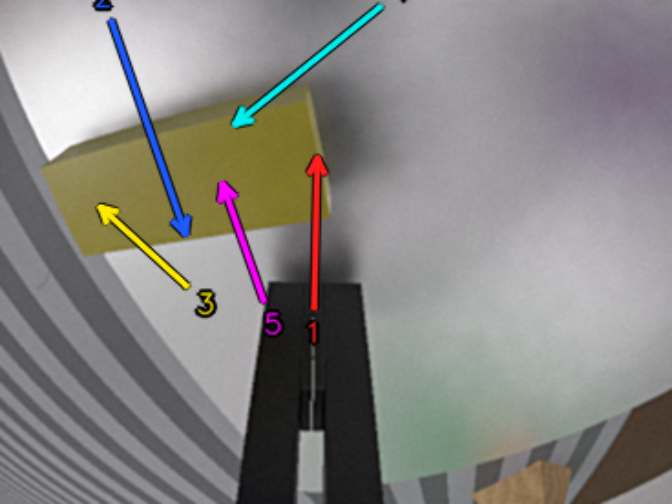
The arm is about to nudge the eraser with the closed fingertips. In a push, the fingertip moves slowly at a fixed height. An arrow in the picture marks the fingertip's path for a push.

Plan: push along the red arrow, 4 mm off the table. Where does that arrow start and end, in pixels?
From [314, 308] to [317, 158]

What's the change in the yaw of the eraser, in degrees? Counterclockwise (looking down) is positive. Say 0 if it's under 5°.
31
